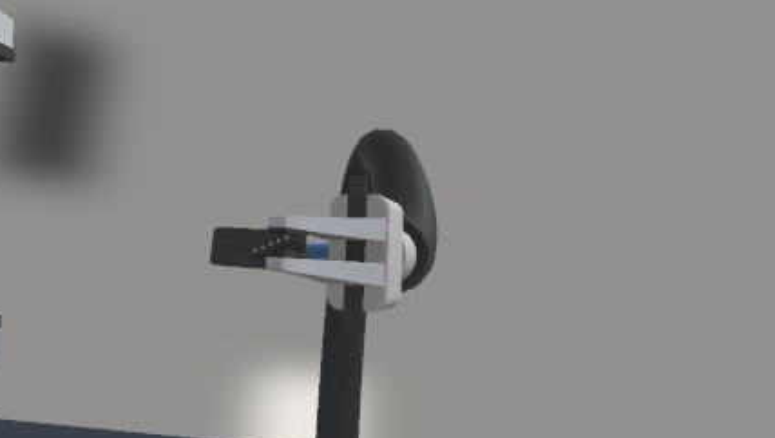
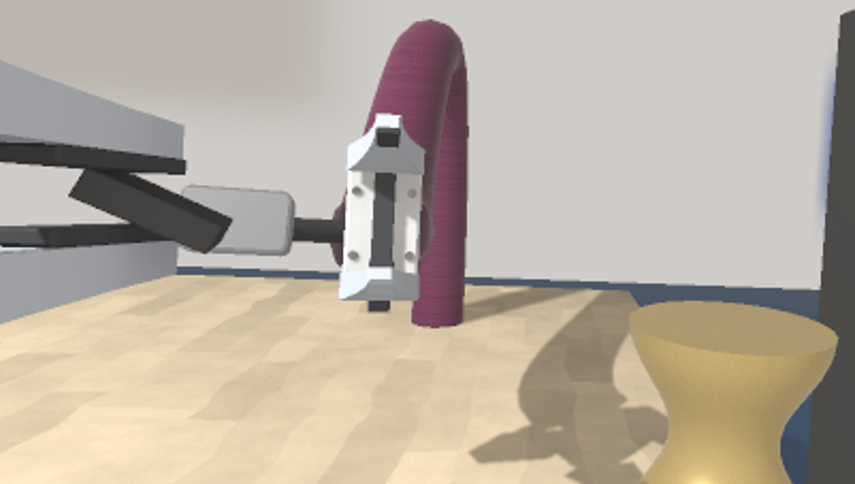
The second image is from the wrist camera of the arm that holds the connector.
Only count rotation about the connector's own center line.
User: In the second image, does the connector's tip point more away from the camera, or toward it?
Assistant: away
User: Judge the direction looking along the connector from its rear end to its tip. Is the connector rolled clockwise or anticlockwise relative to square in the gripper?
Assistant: clockwise
